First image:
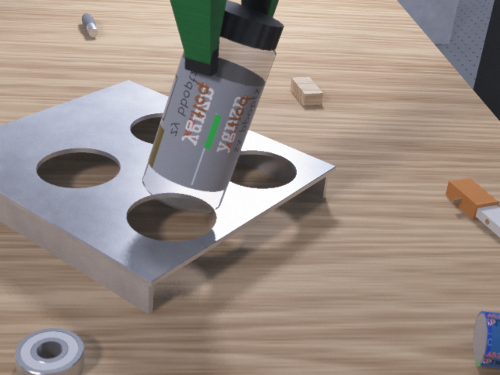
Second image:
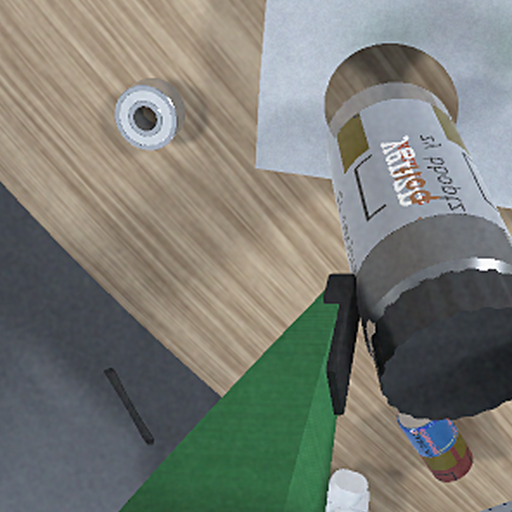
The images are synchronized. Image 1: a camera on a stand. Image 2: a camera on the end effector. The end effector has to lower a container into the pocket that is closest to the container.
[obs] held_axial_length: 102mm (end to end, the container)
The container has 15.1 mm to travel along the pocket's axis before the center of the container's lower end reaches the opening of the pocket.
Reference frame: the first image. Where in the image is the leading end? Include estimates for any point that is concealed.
(180, 194)
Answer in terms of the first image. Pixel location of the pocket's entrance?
(172, 215)
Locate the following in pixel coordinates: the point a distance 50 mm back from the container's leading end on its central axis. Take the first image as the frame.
(210, 108)
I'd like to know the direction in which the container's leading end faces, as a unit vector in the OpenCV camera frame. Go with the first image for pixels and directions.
[-0.33, 0.88, 0.34]
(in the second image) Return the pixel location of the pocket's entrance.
(390, 108)
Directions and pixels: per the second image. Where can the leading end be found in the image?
(388, 136)
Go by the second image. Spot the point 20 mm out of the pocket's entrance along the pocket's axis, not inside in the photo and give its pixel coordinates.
(385, 128)
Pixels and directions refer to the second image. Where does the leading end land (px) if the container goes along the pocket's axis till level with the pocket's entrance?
(392, 120)
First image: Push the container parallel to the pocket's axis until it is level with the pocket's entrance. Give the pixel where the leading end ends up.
(180, 218)
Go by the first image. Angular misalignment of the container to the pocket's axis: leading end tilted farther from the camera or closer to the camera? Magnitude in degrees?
Closer, 7.9°
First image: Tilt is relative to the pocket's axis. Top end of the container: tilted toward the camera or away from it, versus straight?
Away
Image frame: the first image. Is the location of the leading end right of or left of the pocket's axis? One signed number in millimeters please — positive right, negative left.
4
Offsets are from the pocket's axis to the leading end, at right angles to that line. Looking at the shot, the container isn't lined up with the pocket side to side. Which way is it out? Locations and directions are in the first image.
Right
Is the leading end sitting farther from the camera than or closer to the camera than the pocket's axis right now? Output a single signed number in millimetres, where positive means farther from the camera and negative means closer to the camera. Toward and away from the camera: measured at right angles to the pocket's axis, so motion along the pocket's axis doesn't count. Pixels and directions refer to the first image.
-2
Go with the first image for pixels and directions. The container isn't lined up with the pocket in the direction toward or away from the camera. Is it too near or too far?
Too near
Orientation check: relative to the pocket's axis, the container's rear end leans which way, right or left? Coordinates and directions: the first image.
Right
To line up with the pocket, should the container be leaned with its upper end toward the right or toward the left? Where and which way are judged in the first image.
Its upper end should be leaned toward the left.
